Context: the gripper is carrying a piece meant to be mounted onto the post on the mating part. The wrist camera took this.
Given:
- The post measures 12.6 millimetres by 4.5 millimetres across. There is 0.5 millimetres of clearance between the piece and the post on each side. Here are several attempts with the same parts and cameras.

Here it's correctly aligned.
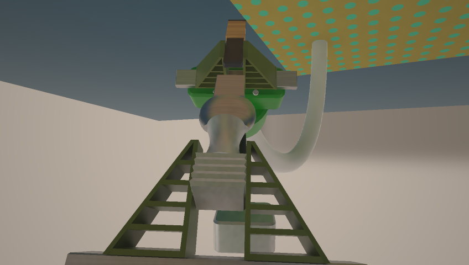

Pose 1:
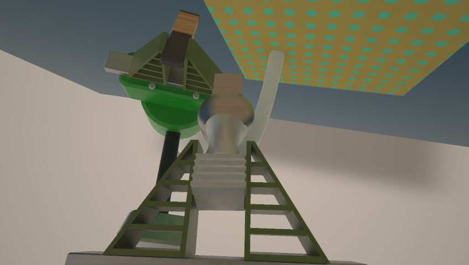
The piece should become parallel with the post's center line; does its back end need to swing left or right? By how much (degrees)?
0°
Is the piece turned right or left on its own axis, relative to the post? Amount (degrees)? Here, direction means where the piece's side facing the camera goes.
16° left
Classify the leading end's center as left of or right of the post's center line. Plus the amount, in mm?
34.4 mm right
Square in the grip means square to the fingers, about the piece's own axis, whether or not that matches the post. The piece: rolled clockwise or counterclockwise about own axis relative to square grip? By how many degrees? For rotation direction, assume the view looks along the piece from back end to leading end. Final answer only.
0°
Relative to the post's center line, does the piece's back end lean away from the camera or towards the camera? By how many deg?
0°
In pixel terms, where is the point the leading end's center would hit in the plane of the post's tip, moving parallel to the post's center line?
(228, 79)
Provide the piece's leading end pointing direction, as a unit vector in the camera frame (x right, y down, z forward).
[0.02, -0.70, 0.71]

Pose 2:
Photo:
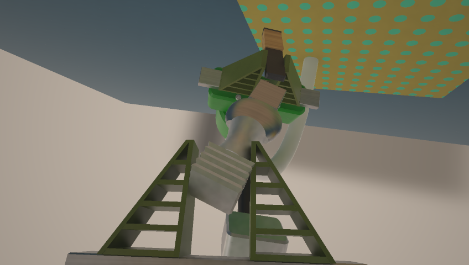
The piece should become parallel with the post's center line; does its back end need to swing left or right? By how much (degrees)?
18° right
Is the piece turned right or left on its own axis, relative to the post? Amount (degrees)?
2° right
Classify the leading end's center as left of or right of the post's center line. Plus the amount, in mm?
2.9 mm left
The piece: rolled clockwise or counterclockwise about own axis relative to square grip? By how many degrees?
15° clockwise
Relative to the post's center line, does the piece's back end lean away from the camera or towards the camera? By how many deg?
7° towards
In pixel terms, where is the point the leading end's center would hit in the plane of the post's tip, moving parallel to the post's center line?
(270, 77)
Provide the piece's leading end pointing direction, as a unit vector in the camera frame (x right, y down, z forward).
[0.38, -0.59, 0.71]

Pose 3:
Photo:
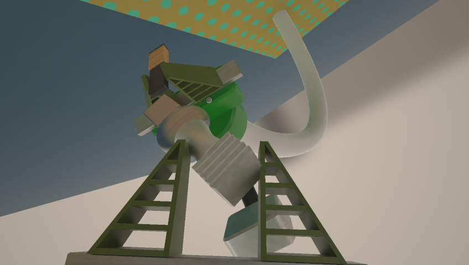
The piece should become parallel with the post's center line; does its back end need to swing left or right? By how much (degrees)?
22° left
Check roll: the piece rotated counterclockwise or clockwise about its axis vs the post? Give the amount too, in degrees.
1° clockwise
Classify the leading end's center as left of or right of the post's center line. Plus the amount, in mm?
0.0 mm
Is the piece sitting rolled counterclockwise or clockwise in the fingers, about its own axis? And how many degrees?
30° counterclockwise
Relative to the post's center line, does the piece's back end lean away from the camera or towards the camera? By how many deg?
13° towards
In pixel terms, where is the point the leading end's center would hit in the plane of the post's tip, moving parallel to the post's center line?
(158, 92)
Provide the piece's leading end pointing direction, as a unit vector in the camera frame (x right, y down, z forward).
[-0.60, -0.40, 0.69]

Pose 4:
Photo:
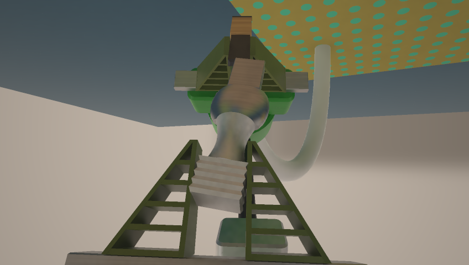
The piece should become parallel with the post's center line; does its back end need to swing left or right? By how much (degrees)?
8° right
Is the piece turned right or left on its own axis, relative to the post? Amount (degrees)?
0°
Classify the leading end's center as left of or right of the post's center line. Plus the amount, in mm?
6.4 mm right
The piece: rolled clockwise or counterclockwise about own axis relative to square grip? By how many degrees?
1° counterclockwise
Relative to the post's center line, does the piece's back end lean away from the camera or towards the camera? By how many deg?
14° away
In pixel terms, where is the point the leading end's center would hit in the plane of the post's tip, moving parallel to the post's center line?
(250, 62)
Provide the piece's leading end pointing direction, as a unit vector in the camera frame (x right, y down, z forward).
[0.19, -0.81, 0.55]

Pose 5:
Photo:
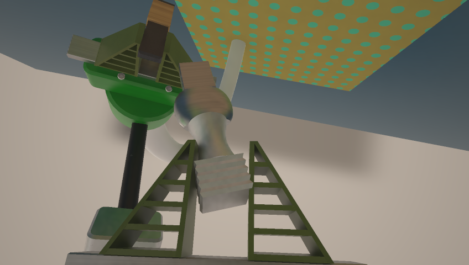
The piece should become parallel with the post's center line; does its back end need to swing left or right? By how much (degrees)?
11° left
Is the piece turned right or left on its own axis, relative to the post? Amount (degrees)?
18° left
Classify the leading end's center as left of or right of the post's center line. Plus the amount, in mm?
24.2 mm right
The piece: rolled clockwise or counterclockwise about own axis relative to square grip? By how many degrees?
8° clockwise
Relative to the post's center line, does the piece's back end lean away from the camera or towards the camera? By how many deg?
3° away
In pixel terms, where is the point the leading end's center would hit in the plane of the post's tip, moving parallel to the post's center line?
(193, 65)
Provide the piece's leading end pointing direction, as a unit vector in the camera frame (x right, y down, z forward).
[-0.25, -0.78, 0.57]

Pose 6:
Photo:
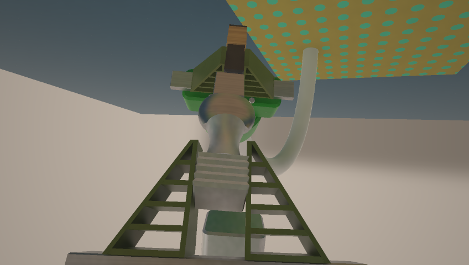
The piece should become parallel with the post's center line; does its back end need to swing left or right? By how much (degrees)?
1° left
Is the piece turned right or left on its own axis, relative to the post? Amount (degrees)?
1° right
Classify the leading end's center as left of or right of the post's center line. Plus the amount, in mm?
1.9 mm left
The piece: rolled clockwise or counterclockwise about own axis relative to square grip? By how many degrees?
6° clockwise
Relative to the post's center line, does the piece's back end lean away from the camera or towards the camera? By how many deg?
1° away
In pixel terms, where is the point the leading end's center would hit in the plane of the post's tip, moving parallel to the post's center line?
(231, 69)
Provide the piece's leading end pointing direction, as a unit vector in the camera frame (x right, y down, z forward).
[0.03, -0.71, 0.71]

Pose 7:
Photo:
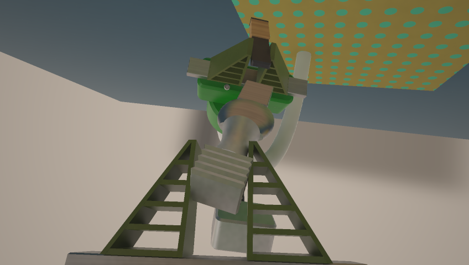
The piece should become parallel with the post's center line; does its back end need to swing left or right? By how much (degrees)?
13° right
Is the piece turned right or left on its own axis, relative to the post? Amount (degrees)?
4° left
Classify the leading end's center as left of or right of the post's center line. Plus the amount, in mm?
2.0 mm left
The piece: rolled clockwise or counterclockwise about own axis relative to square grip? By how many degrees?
9° clockwise
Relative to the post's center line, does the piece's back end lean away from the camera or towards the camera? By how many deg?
6° towards
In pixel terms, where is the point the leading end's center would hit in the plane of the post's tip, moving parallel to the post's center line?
(258, 71)
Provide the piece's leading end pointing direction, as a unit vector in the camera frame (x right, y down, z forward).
[0.27, -0.61, 0.75]
